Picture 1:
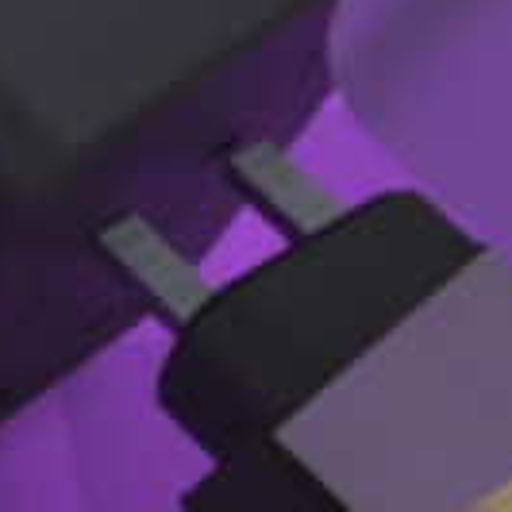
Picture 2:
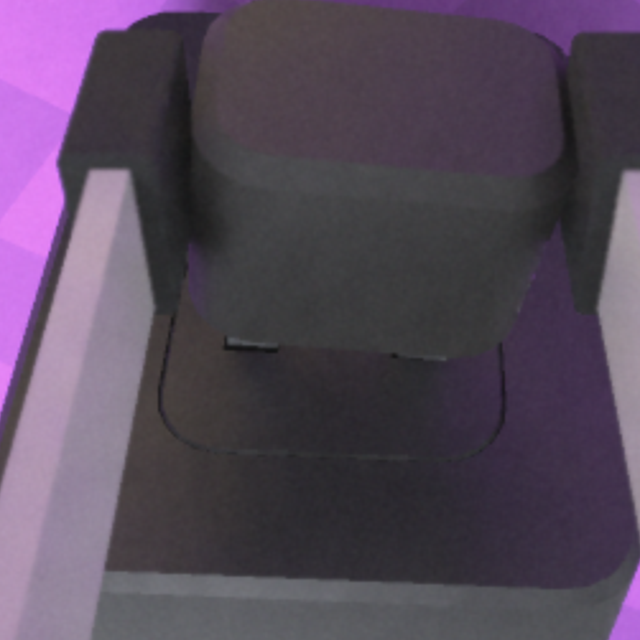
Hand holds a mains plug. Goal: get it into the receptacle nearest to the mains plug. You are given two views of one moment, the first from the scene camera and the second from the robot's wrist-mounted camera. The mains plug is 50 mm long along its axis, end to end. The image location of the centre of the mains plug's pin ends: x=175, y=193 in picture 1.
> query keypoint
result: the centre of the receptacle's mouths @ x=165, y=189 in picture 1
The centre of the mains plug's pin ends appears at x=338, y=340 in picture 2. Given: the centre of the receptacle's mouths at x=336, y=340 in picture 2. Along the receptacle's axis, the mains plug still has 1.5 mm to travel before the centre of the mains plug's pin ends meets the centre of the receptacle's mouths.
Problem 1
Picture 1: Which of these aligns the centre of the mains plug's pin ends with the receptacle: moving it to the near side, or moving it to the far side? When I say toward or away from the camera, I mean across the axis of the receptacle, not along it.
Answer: far side
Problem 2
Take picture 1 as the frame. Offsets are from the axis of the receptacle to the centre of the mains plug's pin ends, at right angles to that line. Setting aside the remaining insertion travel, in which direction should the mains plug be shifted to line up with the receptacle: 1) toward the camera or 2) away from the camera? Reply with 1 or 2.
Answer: 2
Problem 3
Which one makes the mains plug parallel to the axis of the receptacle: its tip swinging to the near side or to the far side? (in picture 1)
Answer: near side
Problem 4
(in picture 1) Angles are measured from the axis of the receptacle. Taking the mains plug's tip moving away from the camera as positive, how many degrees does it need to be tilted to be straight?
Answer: -8°
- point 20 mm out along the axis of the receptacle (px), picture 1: x=278, y=297
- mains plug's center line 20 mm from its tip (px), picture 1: x=286, y=299
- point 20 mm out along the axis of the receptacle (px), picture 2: x=339, y=239
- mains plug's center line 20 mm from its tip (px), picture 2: x=356, y=254
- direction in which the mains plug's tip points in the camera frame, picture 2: [-0.14, 0.64, 0.76]
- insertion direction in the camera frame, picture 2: [-0.05, 0.73, 0.69]
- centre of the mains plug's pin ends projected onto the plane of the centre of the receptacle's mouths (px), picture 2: x=337, y=347
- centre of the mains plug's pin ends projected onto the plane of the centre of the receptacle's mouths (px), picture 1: x=167, y=185
